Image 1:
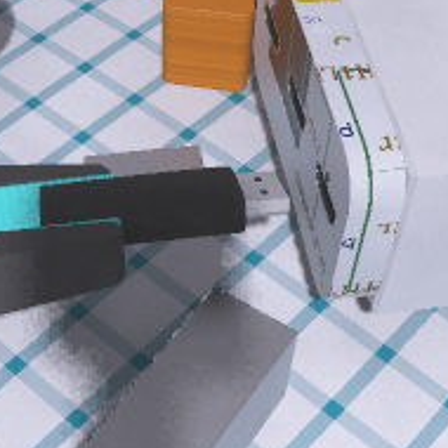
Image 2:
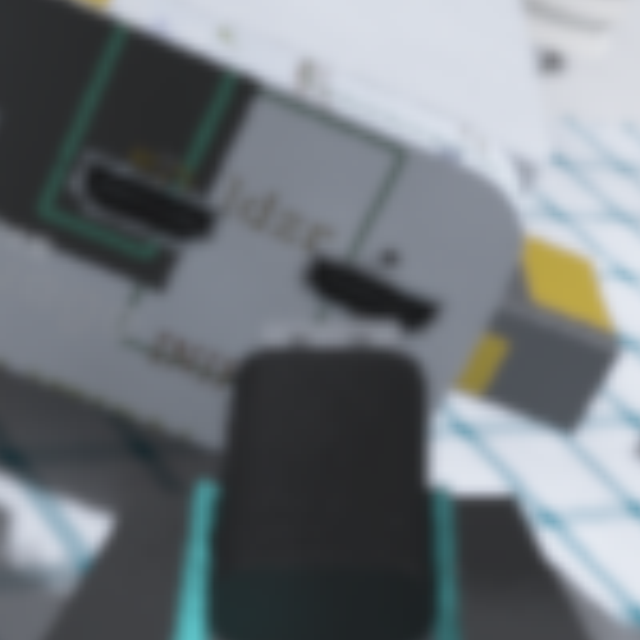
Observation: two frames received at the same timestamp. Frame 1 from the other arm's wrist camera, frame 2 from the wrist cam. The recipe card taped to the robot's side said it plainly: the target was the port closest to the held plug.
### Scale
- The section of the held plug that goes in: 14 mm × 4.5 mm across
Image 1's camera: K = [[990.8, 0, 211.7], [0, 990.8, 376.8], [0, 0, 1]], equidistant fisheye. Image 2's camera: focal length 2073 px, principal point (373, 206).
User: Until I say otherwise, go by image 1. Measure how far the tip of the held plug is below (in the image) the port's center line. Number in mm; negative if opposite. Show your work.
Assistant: Tip at (281, 193), port at (325, 194)
Gap along the axis ≈ 7.9 mm
Pushed straight in, it lands at (320, 190)
Its miss has a component of 5.0 px up in the image
Scale that way ≈ 5.0 px/mm
Offset = 5.0 / 5.0 = 1.0 mm
Answer: -1.0

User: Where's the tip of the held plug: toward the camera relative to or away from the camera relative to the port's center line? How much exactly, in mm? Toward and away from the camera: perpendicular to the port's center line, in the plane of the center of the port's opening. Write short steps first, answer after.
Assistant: Image 1: tip at (281, 193), port at (325, 194)
Image 2: tip at (331, 339), port at (369, 298)
Let g be the gap along the axis, d the offset away from image 1's camera, and s the offset downward in image 1
s ≈ -1.0 mm
In image 1 it looks 8.6 mm out along the axis: 0.97 g + 0.25 d = 8.6
In image 2 it looks -4.0 mm across the axis (right is positive): -0.9 d + 0.43 s = -4.0
Solving: g = 7.8 mm, d = 4.0 mm
Answer: away, 4.0 mm

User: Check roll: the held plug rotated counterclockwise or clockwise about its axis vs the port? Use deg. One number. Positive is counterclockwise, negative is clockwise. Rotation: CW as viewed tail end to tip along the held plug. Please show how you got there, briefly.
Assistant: Across its tip, its midline runs from (281, 183) to (281, 204)
Matched to the port, that would run from (283, 186) to (280, 201)
So it's rolled about 25° counterclockwise
Answer: 25
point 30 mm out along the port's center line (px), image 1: (174, 209)
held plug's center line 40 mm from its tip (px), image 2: (322, 558)
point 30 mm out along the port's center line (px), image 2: (369, 443)
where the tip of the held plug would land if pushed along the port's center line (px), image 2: (332, 305)
